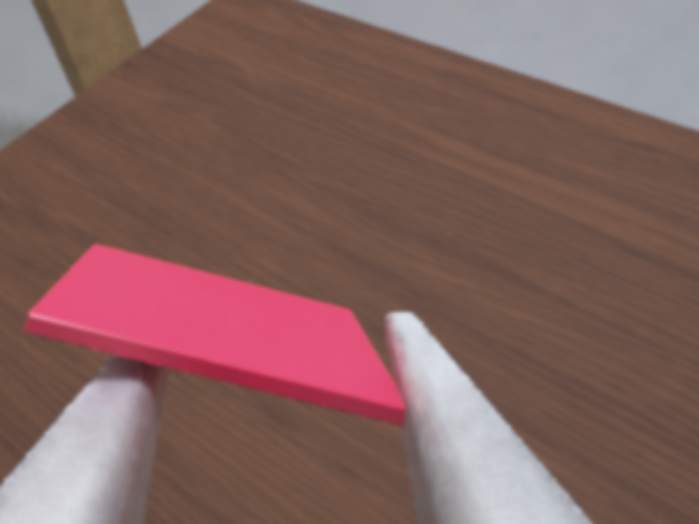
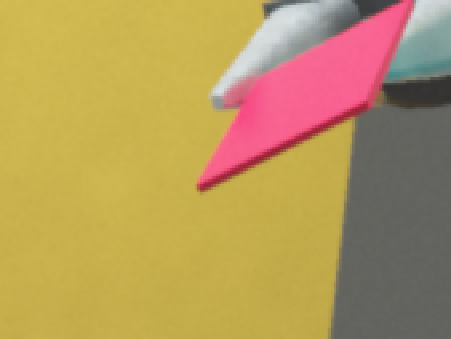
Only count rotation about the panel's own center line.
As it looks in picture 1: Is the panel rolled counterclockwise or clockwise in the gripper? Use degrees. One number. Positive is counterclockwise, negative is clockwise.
-15
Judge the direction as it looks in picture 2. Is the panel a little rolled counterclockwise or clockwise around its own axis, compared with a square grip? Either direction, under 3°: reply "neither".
counterclockwise
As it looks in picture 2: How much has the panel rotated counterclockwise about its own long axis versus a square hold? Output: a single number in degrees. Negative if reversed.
15
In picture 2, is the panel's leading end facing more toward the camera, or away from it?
toward
